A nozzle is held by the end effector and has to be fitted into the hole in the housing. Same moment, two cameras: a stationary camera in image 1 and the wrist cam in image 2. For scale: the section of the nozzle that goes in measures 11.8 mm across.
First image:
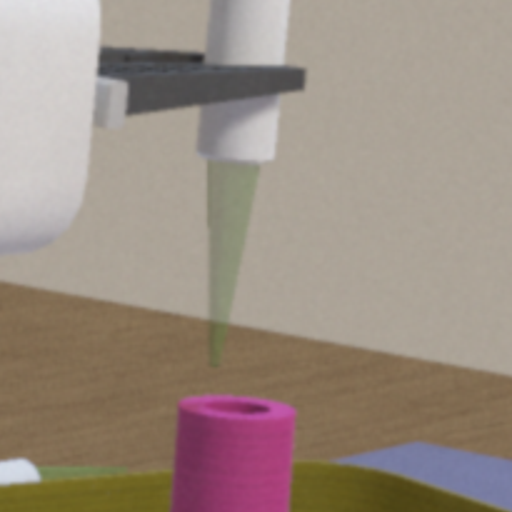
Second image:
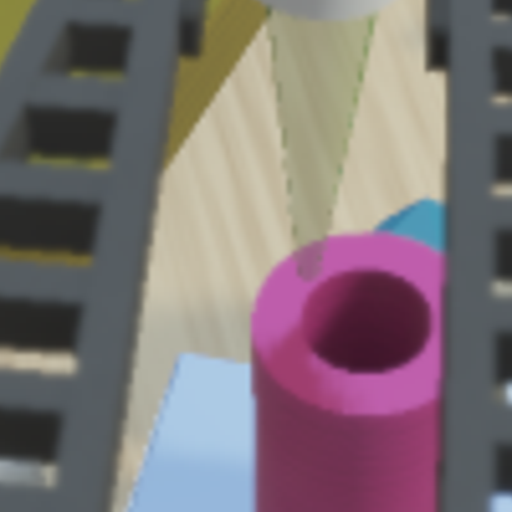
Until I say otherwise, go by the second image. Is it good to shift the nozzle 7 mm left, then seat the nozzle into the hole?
No. That move goes the wrong way. Move the nozzle 7 mm right. Then push it straight in.
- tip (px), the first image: (214, 365)
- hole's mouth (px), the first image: (237, 407)
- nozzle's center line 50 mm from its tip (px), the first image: (235, 143)
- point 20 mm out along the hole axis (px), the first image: (243, 318)
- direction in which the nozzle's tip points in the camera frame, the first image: [-0.11, 0.98, 0.14]
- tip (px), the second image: (307, 273)
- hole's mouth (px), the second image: (366, 320)
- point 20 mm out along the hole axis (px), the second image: (373, 207)
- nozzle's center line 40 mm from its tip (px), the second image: (321, 12)
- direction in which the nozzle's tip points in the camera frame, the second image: [0.03, 0.79, 0.62]
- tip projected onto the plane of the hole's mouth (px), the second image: (306, 318)
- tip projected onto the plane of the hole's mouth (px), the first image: (211, 402)
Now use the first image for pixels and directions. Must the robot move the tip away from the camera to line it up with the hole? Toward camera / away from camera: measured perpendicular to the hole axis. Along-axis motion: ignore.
no
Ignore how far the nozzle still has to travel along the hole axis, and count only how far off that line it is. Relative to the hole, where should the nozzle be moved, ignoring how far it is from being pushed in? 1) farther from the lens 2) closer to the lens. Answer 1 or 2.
2
